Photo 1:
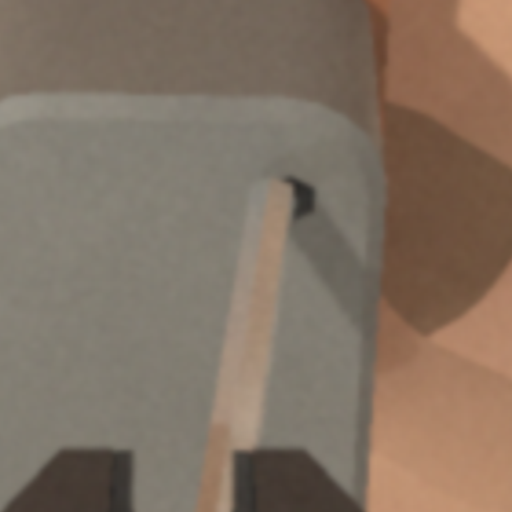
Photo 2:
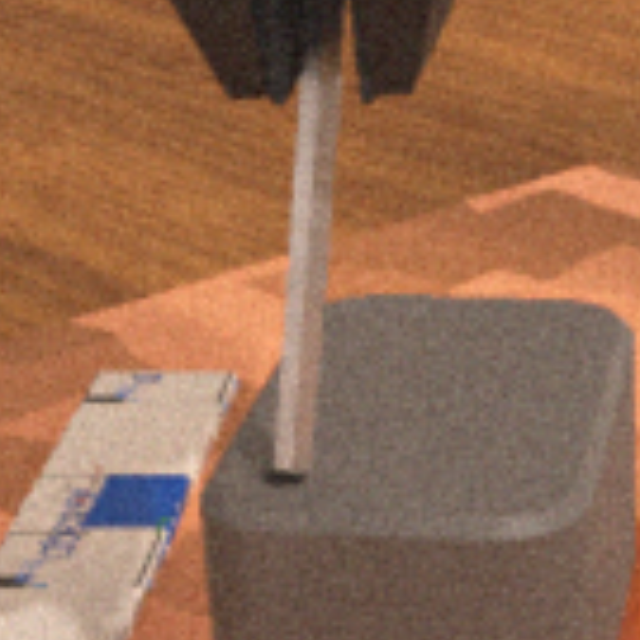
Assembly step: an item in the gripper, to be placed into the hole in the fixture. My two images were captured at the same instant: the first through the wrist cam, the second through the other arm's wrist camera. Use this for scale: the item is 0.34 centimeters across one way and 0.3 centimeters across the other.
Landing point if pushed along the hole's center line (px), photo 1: [273, 180]
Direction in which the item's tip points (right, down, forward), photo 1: [0.15, -0.62, 0.77]
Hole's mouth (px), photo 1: [290, 199]
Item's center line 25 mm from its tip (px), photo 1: [229, 471]
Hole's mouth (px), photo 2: [283, 477]
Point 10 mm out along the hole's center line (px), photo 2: [274, 363]
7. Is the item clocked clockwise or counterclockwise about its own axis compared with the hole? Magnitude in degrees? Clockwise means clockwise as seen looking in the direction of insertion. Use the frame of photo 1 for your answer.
Counterclockwise, 6°
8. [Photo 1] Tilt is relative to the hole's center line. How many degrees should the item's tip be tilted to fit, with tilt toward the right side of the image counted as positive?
-6°
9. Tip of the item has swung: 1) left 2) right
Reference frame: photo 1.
2
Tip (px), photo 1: [273, 192]
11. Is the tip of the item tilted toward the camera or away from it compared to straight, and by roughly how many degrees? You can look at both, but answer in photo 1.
Toward the camera, 10°
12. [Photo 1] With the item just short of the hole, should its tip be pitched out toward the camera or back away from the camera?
Back away from the camera
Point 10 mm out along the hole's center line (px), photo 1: [291, 281]
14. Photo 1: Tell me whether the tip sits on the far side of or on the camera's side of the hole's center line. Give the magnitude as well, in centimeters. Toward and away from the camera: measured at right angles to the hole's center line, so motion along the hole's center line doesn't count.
Camera's side, 0.2 cm
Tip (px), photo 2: [293, 468]
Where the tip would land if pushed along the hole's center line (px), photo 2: [294, 485]
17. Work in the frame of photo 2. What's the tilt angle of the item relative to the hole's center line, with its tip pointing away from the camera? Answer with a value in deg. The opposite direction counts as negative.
-8
